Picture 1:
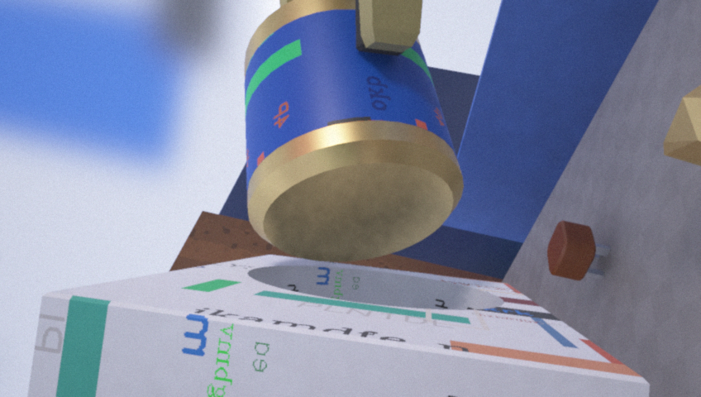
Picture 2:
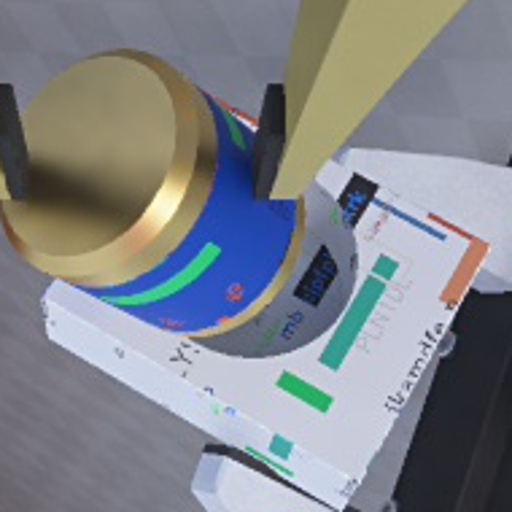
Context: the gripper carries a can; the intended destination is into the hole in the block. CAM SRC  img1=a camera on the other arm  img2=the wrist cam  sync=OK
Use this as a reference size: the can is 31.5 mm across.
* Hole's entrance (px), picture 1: (374, 283)
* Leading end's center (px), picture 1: (359, 220)
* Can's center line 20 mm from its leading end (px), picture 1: (342, 116)
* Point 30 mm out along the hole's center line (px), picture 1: (397, 63)
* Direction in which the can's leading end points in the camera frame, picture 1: [0.14, 0.83, -0.54]
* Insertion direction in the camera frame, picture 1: [-0.11, 0.99, -0.06]
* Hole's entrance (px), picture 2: (249, 255)
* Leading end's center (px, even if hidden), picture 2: (215, 237)
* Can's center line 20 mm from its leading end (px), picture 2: (142, 191)
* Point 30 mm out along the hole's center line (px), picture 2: (266, 168)
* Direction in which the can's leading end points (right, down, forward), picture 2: [0.54, 0.31, 0.78]
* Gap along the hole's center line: 8.2 mm
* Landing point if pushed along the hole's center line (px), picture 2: (212, 258)
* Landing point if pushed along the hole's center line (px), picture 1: (353, 276)
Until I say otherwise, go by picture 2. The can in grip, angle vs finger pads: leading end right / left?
Right
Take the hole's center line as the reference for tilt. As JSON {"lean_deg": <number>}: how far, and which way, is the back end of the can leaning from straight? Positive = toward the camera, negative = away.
{"lean_deg": 8}
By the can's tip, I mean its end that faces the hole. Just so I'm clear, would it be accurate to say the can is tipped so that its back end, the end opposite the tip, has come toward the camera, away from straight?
Yes
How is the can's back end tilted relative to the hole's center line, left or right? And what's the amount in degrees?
32° left
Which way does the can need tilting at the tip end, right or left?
Left
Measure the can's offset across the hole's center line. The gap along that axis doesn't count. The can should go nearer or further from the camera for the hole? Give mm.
Further, 1.6 mm.
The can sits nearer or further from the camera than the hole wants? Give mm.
Nearer, 1.6 mm.
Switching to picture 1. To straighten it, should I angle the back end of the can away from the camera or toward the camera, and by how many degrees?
Toward the camera, 30 degrees
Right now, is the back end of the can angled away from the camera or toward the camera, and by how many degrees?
Away from the camera, 30 degrees
